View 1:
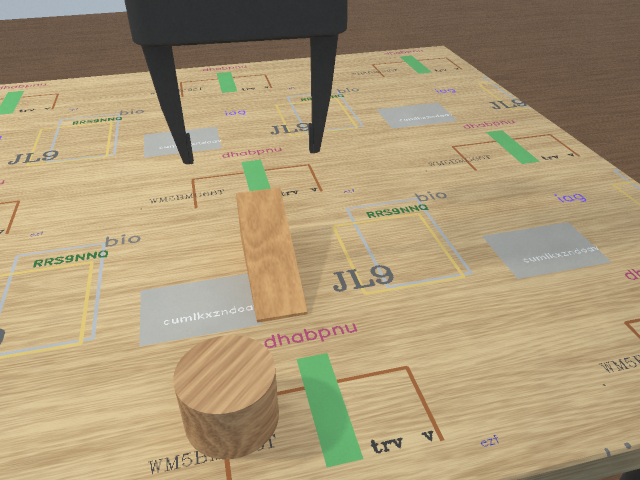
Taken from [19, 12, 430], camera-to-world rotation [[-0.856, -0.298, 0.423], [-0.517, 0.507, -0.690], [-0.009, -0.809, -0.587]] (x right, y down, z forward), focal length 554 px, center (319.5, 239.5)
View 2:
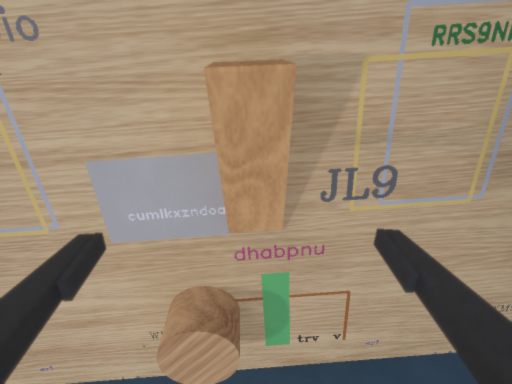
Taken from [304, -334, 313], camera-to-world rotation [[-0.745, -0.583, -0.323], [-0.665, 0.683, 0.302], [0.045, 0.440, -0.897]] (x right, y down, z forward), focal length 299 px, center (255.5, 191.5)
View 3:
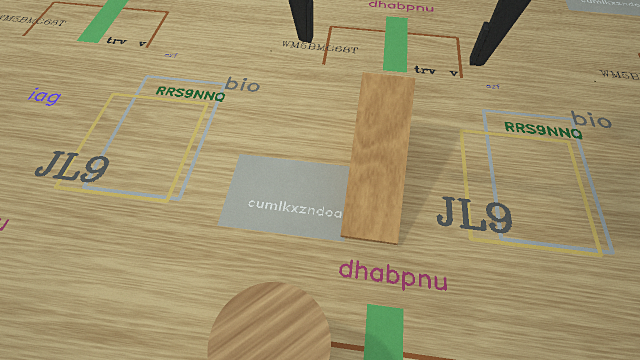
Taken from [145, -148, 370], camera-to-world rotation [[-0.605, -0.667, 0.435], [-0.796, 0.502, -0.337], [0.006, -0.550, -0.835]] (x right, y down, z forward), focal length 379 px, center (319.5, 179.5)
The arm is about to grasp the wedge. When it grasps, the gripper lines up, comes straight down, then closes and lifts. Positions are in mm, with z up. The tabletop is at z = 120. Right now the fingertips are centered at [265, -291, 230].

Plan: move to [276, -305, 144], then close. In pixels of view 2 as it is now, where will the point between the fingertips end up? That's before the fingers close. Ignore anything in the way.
[245, 124]

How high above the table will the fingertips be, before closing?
24 mm

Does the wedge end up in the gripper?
Yes.
